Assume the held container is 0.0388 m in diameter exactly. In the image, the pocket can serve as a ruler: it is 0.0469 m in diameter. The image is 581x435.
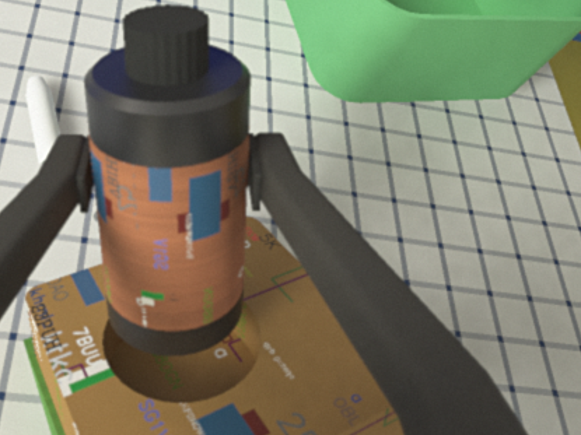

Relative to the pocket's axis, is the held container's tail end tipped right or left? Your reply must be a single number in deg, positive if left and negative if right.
0

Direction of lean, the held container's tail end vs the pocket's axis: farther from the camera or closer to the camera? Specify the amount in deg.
0 degrees
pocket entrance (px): (181, 334)
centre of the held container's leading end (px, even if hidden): (175, 306)
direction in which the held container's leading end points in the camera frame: [0.01, 0.88, 0.48]
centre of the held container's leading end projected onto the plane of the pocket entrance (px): (176, 334)
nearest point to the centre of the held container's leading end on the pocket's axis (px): (181, 306)
